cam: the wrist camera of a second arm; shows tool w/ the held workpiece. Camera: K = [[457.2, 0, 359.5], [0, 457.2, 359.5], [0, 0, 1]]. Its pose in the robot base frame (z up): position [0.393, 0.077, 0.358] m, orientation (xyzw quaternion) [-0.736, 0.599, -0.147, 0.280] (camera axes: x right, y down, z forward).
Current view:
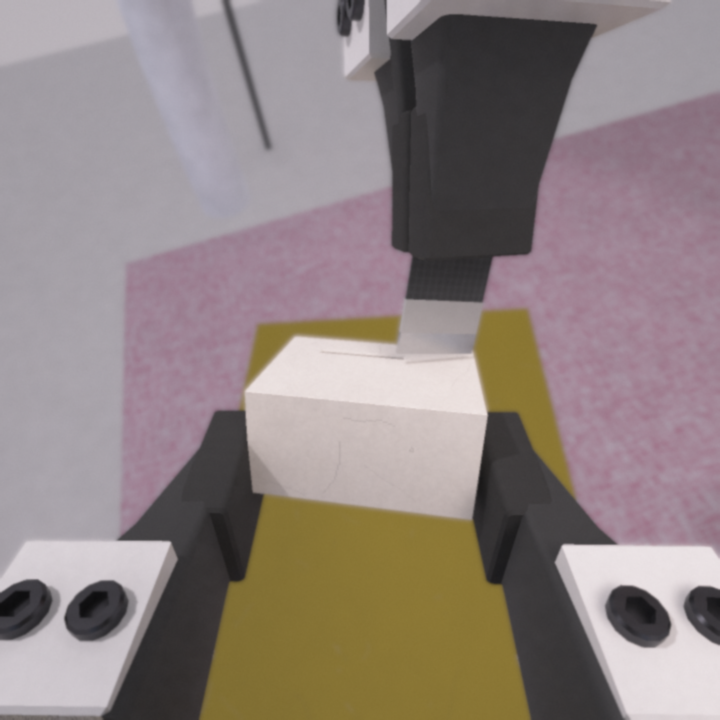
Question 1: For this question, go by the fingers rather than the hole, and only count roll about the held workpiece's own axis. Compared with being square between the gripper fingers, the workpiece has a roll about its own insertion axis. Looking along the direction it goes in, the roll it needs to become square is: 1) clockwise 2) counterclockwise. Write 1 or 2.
1
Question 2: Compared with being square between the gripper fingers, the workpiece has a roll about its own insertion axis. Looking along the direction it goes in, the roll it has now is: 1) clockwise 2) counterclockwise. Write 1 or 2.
2
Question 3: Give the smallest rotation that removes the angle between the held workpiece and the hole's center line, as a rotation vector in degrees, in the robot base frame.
[-4, 0, 3]
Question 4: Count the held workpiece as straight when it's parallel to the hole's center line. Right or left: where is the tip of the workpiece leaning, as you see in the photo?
left
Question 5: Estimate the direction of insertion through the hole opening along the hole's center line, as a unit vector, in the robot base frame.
[-0.55, 0.00, -0.84]
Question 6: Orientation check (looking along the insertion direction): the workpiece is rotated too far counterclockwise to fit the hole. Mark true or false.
True
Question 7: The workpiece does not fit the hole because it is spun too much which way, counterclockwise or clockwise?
counterclockwise
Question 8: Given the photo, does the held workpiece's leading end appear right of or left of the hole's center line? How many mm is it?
Right, 13.4 mm
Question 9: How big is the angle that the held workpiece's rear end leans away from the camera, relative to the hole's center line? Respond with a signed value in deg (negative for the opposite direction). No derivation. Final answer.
0
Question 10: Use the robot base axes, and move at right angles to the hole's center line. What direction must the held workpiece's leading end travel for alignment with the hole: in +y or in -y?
+y
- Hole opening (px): (362, 354)
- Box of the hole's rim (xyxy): [321, 349, 404, 359]
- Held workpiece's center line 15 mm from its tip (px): (450, 272)
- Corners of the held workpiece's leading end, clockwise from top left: (395, 351), (469, 352), (471, 354), (397, 353)
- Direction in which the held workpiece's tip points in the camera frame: [-0.12, 0.92, 0.38]
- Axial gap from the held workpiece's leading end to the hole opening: 1.6 mm
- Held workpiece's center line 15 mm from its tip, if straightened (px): (442, 271)
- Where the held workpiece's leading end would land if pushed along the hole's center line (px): (433, 360)
